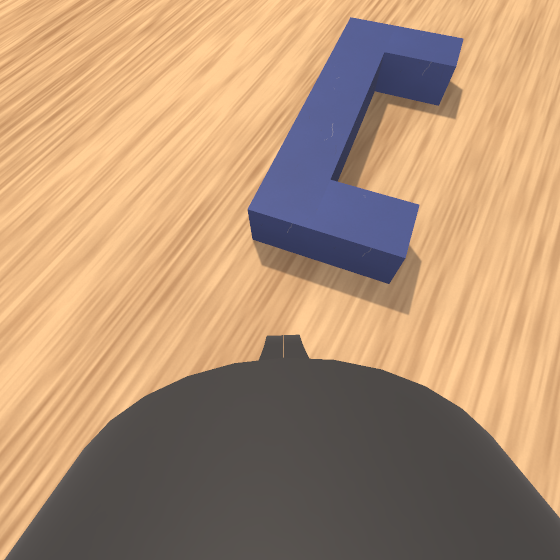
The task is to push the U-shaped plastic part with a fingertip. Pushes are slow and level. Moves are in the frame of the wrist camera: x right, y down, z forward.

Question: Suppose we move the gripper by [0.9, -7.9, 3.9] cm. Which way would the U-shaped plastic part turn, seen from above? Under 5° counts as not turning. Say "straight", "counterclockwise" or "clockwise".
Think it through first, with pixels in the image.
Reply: The push goes from [283, 339] to [299, 172].
In the image, it goes mostly up.
The center of mass is at [351, 126]. Projected to the push's height, it's at [352, 121].
The push's line passes left of the center of mass.
Pushing up, left of the center of mass, turns it clockwise.
Answer: clockwise
